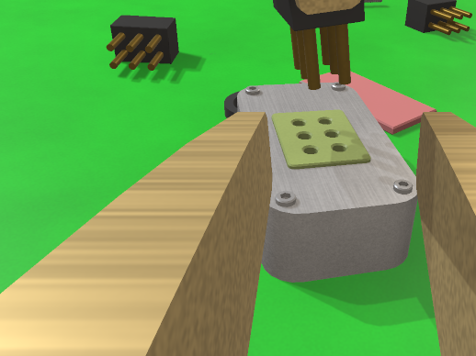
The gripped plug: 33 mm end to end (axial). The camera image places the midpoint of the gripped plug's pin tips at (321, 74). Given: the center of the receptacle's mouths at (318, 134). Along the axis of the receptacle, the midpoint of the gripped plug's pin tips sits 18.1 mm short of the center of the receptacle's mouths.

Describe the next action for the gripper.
Tilt the gripped plug's rear end 8° right, pivoting on its leading end. Then guide it straight in.
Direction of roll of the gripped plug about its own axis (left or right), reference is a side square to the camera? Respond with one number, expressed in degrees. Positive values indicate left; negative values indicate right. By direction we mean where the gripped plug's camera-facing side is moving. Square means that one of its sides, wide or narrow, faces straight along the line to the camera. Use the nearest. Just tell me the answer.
-13
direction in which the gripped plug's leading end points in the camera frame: [0.06, 0.86, 0.50]
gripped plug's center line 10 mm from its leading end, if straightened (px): (323, 37)
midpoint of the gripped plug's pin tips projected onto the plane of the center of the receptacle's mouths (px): (318, 134)
